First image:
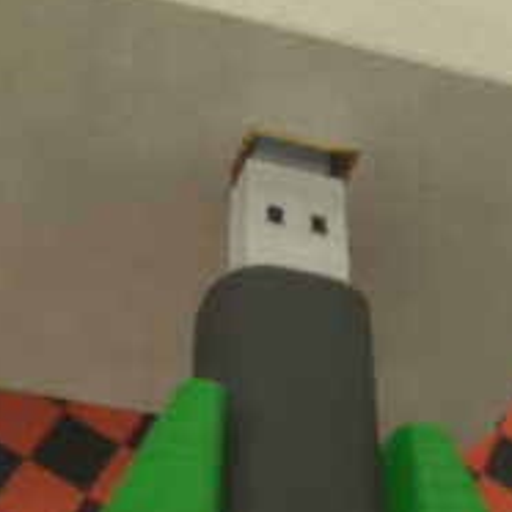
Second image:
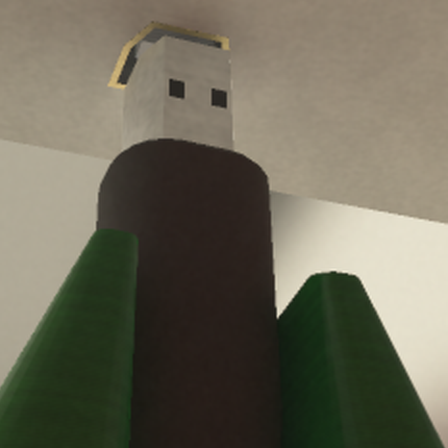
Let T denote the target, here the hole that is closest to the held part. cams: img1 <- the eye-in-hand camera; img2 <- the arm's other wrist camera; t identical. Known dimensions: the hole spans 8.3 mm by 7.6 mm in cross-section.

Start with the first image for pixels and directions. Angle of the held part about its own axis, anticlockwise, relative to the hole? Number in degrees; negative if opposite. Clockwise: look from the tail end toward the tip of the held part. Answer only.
-1
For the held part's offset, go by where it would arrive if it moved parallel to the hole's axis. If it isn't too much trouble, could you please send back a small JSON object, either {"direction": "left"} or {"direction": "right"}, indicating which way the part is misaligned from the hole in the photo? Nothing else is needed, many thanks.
{"direction": "left"}
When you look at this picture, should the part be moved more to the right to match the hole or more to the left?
right
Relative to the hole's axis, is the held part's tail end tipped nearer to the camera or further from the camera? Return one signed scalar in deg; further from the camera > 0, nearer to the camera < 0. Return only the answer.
0
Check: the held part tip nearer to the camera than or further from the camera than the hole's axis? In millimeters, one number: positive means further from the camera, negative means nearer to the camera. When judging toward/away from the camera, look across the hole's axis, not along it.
0.9
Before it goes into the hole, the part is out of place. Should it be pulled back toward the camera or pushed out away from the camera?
Pulled back
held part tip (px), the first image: [280, 196]
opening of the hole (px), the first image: [288, 175]
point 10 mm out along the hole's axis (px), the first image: [290, 268]
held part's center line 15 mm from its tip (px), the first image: [282, 345]
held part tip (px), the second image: [182, 69]
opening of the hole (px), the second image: [174, 64]
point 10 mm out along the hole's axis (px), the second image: [174, 156]
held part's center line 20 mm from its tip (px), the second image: [183, 272]
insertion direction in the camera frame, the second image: [-0.01, -0.75, 0.66]
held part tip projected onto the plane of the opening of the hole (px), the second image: [182, 56]
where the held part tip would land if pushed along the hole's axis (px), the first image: [280, 183]
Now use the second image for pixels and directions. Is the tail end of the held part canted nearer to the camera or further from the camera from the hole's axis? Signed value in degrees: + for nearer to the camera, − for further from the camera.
0
